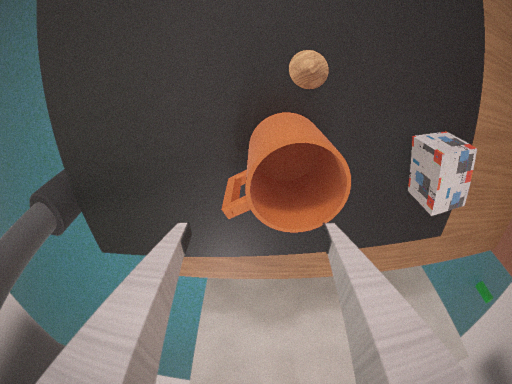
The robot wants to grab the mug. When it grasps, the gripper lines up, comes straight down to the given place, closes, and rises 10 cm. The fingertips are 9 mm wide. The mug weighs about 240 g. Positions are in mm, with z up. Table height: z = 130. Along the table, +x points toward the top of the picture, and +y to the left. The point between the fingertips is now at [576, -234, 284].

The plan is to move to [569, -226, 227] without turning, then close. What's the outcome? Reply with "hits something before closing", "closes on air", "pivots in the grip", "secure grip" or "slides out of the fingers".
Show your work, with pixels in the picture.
Open fingertips: [199, 188] and [292, 188]
Their height above the table: 97 mm
Way in: clear.
Between the pads: nothing. They close 3 mm short of it.
Answer: closes on air
